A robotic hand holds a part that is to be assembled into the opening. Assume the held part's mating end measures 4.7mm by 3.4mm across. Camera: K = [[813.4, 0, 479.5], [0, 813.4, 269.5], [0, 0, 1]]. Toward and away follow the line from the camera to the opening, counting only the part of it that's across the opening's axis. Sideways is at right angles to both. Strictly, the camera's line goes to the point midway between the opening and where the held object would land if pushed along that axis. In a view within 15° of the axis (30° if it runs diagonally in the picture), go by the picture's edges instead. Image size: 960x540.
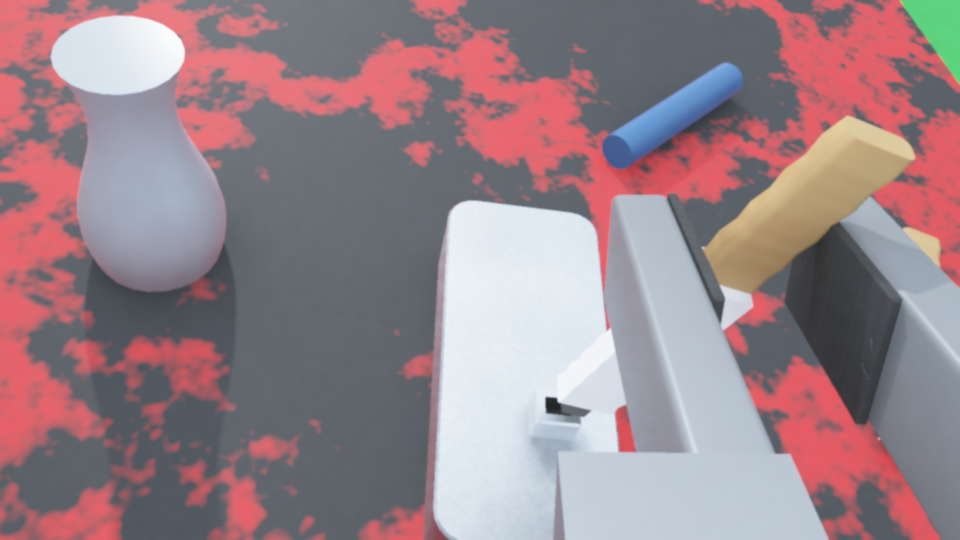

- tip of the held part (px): (571, 406)
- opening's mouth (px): (558, 406)
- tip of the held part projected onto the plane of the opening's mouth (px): (570, 408)
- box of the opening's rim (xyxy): [544, 396, 571, 416]

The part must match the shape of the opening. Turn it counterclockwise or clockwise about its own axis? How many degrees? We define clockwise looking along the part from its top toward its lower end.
counterclockwise, 0.4 deg
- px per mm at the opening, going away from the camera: 4.6
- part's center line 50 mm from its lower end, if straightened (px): (664, 230)
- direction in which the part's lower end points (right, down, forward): [-0.40, 0.55, 0.74]

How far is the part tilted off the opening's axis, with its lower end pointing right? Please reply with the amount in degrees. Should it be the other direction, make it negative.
-13.2

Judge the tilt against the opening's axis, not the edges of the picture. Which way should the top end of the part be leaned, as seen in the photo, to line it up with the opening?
Left
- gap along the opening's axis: 0.7 mm
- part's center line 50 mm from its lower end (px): (746, 254)
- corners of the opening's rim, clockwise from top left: (544, 396), (570, 398), (571, 416), (545, 413)
